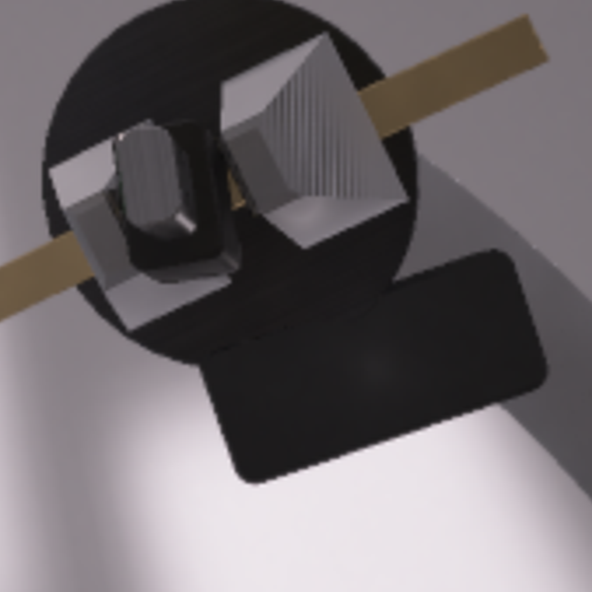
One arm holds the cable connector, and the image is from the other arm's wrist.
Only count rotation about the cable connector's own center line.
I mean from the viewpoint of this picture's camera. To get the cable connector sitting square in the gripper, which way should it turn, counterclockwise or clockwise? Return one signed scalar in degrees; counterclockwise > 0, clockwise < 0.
16

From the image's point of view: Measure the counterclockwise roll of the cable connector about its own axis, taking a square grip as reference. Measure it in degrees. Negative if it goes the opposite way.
-16

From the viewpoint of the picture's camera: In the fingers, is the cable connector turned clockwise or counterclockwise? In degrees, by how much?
Clockwise, 16°

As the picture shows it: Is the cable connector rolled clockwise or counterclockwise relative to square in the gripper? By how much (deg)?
Clockwise, 16°
